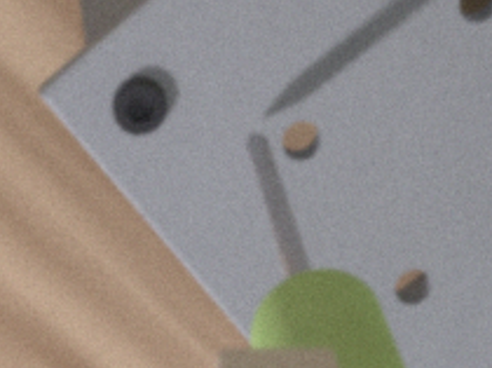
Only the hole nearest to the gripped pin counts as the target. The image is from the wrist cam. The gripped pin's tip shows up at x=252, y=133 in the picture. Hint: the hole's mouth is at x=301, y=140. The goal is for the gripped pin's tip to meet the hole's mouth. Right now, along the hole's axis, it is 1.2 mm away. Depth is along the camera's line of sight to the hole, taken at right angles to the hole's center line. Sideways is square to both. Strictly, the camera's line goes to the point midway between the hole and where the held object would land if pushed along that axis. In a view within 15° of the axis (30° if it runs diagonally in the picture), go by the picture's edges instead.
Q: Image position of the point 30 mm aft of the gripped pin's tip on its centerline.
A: x=307, y=301
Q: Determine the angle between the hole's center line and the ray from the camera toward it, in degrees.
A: 22°
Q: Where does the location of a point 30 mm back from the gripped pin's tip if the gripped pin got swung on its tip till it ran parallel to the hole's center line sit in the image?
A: x=308, y=301
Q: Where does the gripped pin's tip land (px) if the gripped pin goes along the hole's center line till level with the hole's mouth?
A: x=250, y=127
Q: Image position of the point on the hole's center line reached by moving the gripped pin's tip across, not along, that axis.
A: x=303, y=146
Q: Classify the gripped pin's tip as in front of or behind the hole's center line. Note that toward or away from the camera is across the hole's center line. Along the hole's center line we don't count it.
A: in front
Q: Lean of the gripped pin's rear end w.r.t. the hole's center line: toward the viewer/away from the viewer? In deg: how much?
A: 0°
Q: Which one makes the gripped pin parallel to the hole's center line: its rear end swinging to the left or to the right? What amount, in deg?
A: 0°
